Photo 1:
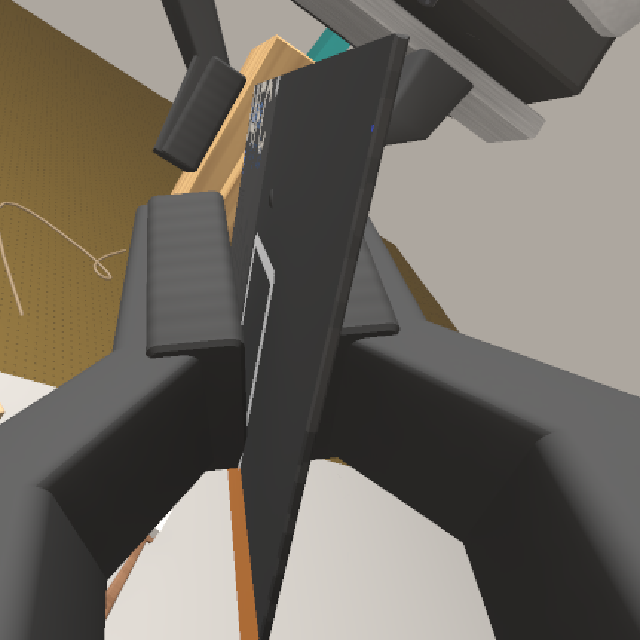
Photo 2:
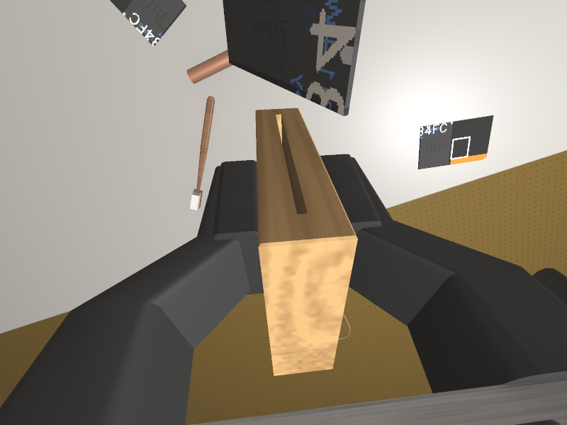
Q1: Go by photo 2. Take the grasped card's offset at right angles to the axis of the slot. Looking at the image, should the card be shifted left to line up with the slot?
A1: No
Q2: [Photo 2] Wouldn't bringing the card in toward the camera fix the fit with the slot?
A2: Yes
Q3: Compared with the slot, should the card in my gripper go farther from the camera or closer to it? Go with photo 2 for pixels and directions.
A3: It should go closer to the camera.
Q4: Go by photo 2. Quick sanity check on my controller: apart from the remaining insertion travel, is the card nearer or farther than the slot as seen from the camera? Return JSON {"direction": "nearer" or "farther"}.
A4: {"direction": "farther"}
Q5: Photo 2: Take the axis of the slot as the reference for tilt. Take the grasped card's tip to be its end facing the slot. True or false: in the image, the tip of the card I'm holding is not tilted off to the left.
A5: False
